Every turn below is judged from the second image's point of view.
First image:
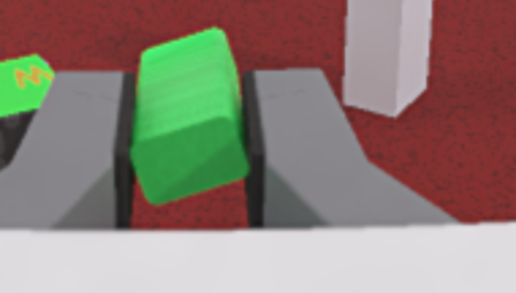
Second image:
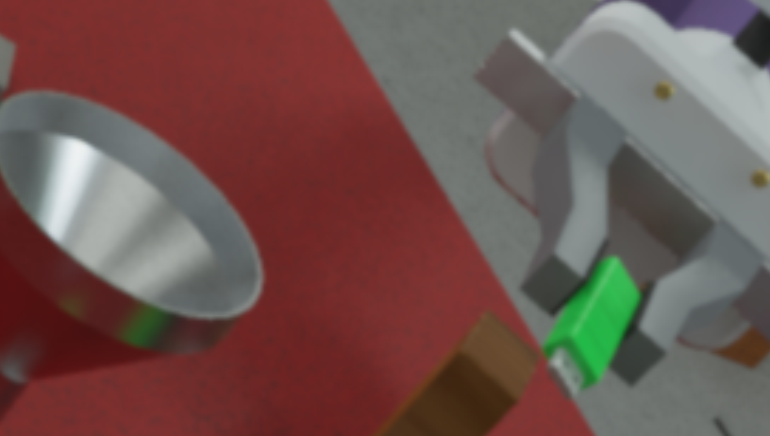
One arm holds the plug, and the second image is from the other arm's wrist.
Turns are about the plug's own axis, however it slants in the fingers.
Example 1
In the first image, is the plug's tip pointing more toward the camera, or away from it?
away
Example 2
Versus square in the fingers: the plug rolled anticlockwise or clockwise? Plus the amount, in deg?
clockwise, 18 deg
